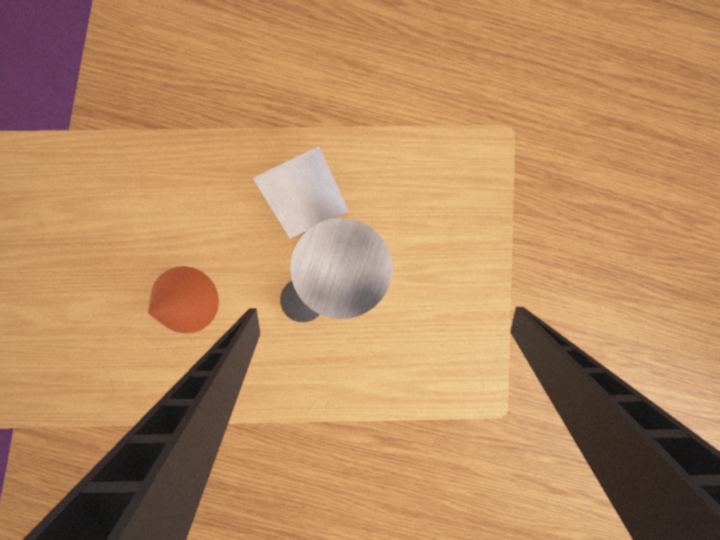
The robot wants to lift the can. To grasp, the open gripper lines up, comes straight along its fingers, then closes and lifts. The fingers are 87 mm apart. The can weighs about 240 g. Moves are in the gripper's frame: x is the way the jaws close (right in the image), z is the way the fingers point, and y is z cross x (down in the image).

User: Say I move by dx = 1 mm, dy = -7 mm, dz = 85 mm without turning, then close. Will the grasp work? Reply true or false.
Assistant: false

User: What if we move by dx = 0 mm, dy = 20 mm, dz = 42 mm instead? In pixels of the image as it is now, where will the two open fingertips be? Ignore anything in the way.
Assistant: (286, 307) and (468, 305)

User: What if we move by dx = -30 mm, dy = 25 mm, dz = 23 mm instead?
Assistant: (211, 340) and (411, 339)
